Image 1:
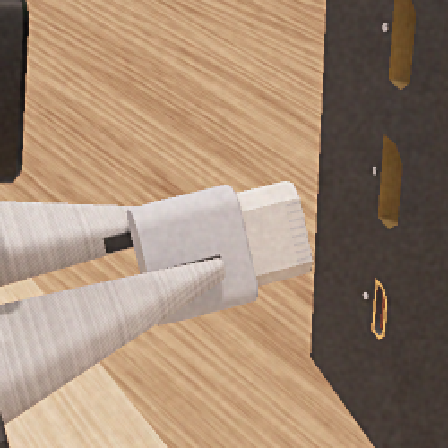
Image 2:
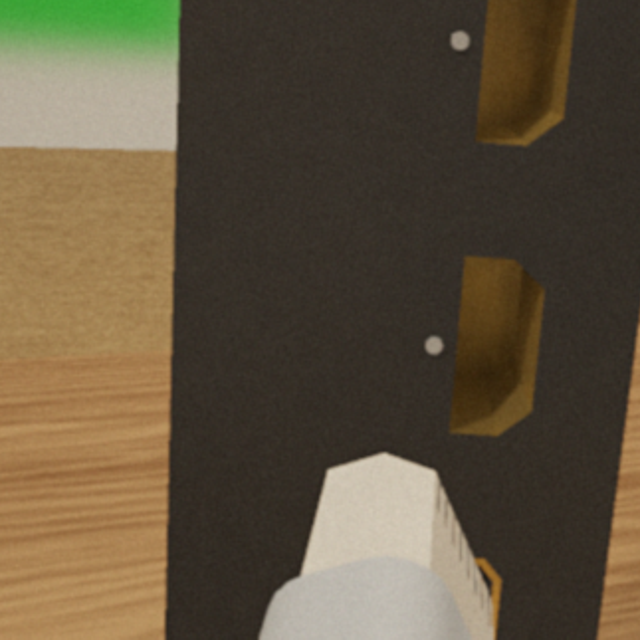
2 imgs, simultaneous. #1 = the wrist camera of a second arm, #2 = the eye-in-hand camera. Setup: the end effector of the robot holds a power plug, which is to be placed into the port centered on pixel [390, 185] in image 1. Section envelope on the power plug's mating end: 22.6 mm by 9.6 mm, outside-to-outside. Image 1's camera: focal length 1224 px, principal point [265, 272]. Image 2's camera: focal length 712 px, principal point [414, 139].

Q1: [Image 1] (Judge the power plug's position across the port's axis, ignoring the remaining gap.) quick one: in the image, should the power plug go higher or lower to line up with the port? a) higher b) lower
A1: a
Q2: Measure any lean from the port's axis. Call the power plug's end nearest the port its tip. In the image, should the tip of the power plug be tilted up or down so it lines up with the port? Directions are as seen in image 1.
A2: down
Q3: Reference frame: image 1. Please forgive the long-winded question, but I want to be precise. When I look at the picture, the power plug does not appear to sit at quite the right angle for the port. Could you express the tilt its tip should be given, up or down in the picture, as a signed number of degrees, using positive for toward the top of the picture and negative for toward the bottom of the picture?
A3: -3°
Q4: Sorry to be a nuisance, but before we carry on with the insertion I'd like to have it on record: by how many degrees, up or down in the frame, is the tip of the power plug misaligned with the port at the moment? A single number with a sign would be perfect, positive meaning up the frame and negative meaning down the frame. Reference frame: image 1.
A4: +3°
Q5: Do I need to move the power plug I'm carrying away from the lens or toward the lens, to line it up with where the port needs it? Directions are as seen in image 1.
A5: I need to move it toward the lens.
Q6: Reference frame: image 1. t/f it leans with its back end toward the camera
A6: false
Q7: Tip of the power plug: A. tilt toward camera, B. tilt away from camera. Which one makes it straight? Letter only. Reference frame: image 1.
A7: B
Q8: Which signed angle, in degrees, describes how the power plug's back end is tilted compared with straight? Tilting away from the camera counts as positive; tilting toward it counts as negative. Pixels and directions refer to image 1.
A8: +6°
